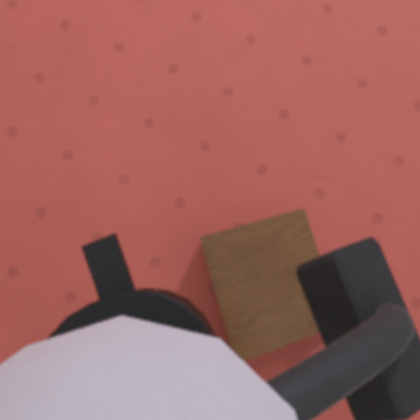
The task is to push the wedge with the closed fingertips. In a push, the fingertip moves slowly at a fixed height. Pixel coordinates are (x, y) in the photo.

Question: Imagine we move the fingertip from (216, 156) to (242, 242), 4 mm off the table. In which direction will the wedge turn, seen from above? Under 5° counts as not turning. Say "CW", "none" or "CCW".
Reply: none
